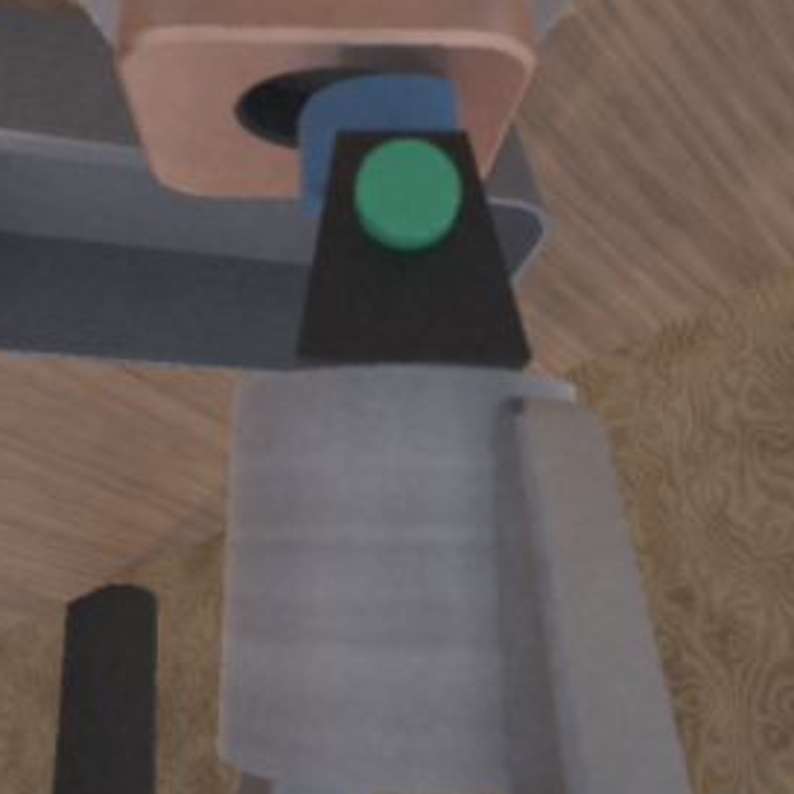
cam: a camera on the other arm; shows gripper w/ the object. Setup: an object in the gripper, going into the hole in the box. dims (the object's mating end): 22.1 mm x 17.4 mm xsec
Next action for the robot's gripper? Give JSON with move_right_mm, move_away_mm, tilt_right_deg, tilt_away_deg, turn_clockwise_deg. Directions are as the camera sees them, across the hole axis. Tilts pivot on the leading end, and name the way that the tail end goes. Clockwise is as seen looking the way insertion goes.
{"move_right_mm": -6.9, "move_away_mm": 2.3, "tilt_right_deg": 0, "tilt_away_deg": -2, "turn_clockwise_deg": 3}
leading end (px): [394, 111]
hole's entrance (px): [336, 114]
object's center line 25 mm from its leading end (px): [400, 328]
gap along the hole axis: 1 mm
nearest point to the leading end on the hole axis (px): [336, 120]
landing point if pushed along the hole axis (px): [394, 105]
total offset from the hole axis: 7 mm
